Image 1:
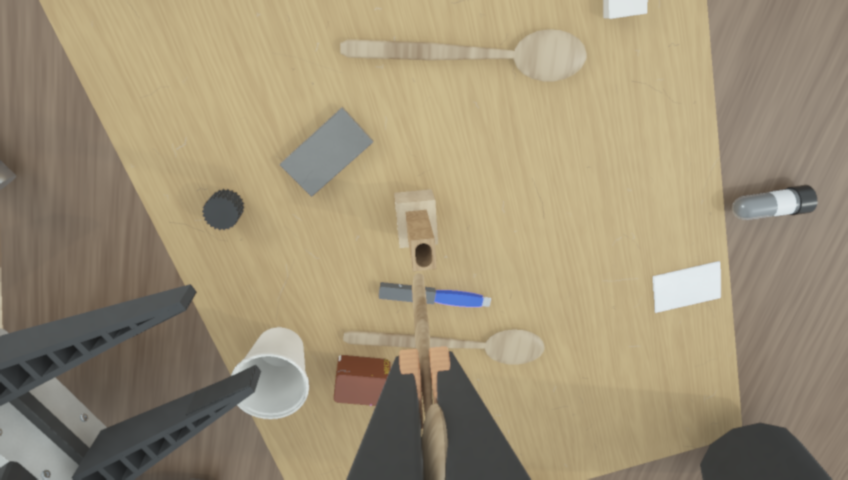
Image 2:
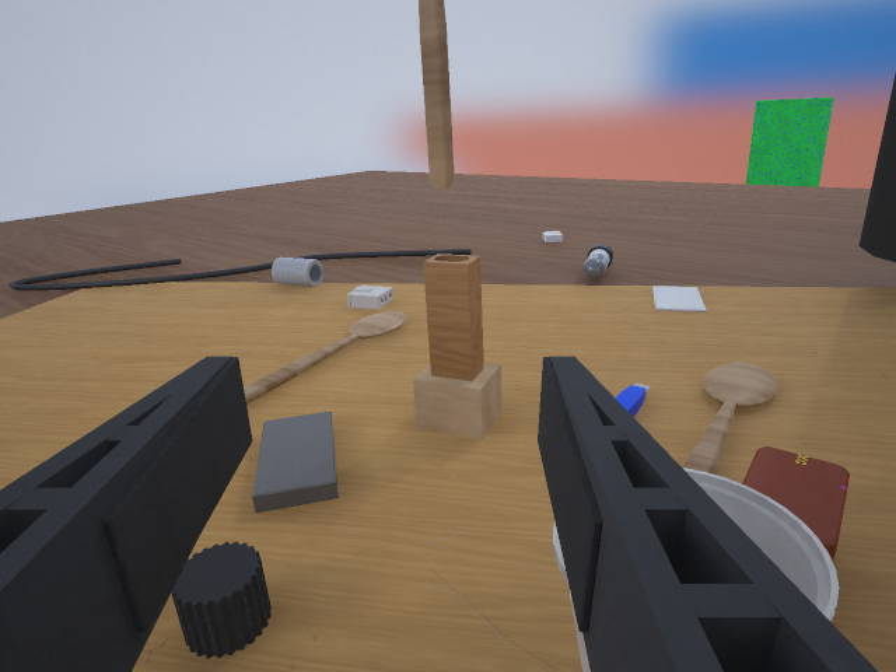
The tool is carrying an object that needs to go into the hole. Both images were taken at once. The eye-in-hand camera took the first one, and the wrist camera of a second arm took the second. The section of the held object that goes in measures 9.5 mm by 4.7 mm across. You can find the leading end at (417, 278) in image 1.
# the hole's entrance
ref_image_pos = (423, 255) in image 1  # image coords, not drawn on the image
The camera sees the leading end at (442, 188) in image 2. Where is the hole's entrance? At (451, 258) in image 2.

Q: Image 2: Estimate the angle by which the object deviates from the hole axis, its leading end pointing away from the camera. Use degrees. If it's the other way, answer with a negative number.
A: 2
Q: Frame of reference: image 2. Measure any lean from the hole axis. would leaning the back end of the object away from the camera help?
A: yes
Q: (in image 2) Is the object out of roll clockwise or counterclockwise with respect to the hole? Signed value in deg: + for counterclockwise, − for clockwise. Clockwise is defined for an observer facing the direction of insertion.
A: -14
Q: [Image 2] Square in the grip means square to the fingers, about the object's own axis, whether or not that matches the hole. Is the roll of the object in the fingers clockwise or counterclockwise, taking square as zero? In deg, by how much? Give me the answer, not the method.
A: Clockwise, 14°
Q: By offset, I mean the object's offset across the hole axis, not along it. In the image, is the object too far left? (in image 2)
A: Yes
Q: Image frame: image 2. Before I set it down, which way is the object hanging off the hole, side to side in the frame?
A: Left
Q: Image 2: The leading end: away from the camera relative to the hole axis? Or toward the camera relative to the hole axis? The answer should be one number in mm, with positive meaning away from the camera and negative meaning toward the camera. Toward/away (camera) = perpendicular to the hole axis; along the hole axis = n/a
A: -5
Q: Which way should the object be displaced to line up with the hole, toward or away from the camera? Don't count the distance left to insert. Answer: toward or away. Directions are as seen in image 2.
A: away
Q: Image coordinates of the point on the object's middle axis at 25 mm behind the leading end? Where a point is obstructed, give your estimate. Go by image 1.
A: (419, 304)
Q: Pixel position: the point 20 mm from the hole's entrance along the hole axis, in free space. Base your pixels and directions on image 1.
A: (427, 272)
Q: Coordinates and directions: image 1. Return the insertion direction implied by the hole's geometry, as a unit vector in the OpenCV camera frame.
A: [-0.08, -0.37, 0.92]
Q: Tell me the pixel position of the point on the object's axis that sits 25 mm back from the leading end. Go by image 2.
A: (437, 109)
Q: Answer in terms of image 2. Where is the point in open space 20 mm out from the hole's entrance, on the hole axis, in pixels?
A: (449, 202)
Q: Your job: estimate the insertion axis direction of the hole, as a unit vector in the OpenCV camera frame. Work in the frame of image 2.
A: [0.05, 0.93, 0.35]
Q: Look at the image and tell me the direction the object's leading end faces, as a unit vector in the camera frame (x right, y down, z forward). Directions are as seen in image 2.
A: [0.05, 0.92, 0.39]
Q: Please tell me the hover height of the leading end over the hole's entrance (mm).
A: 26 mm
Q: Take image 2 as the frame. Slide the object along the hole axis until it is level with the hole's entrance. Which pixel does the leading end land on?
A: (446, 261)
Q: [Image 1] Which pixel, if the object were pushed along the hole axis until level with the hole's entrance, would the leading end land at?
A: (413, 256)
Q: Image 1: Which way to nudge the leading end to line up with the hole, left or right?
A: Right
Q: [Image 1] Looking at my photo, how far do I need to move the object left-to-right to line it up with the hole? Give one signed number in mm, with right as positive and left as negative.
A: +5 mm
